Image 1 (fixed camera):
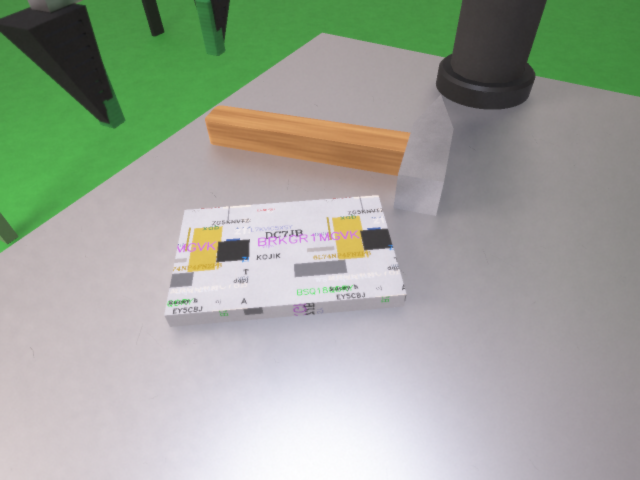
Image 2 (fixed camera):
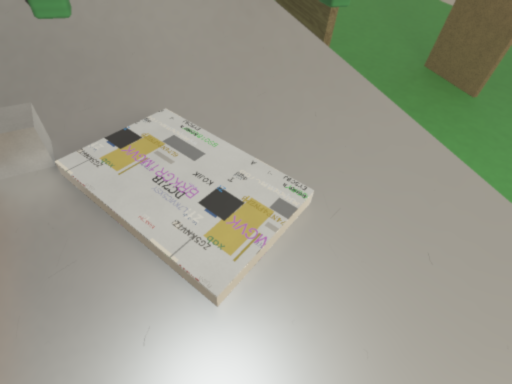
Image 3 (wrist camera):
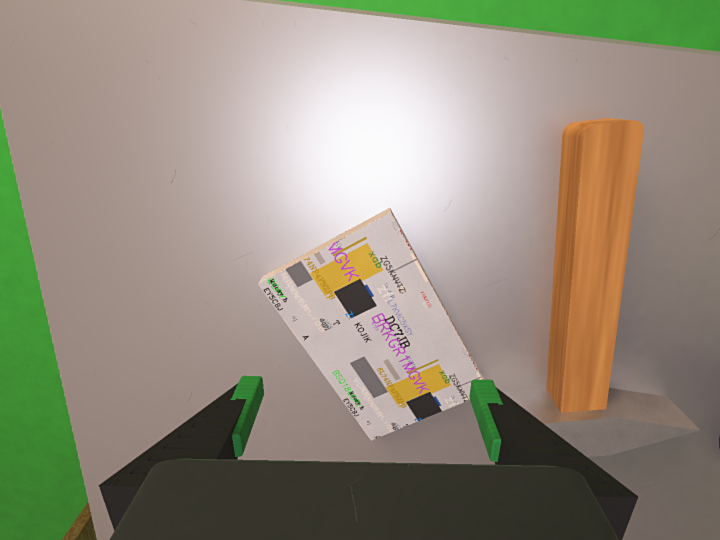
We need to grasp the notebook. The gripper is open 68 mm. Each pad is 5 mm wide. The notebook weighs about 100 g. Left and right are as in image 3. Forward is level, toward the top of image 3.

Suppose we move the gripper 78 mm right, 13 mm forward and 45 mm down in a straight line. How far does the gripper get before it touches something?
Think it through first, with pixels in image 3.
Path of the gripper's tip: [366, 387] to [555, 294]
Height above the table: 113 mm to 68 mm
Nothing is in the way.
Answer: All the way
